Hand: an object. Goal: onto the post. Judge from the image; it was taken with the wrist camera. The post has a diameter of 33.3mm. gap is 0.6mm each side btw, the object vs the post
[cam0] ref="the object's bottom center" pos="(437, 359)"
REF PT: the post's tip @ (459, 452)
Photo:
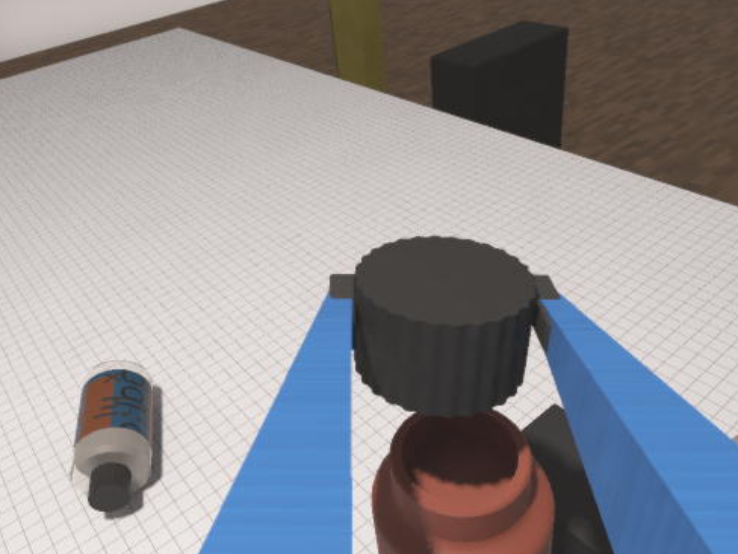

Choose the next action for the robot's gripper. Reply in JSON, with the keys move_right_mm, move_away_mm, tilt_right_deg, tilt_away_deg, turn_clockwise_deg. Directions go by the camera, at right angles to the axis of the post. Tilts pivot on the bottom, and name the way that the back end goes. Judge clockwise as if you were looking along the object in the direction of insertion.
{"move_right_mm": 3.9, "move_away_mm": -6.6, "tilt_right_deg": -6, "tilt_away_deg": -7, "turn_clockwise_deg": 0}
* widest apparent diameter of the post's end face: 137 px
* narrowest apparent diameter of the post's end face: 110 px
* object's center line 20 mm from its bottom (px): (443, 283)
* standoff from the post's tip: 23.5 mm
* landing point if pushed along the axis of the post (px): (441, 429)
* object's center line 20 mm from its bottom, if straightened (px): (434, 289)
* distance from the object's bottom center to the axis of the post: 7.7 mm
